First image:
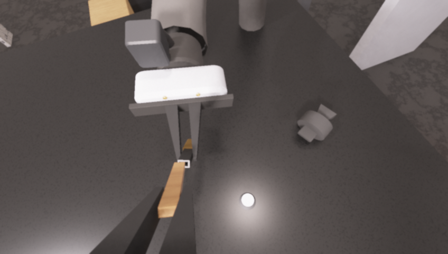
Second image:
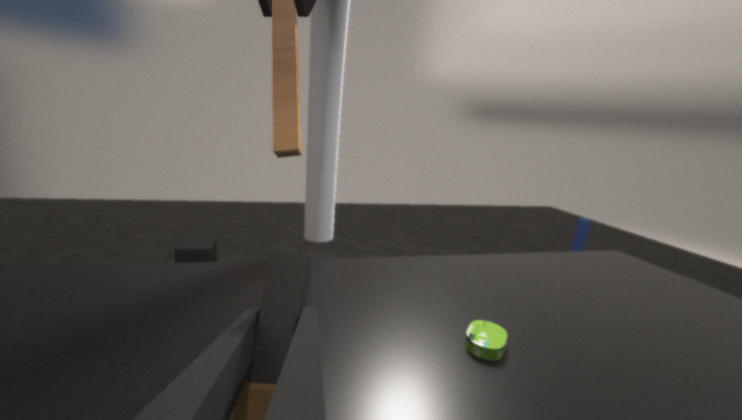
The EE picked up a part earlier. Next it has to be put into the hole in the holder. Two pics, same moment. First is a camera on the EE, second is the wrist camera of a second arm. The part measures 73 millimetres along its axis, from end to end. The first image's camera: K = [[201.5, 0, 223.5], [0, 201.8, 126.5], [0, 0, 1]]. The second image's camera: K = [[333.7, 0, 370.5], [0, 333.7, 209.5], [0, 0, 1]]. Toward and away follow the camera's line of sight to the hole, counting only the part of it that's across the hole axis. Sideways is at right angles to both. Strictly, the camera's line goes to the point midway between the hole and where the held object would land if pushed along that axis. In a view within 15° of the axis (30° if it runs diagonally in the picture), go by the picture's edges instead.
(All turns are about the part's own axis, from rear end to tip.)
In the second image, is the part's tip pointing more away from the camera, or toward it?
toward

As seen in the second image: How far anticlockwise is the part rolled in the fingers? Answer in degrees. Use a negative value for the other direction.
-1
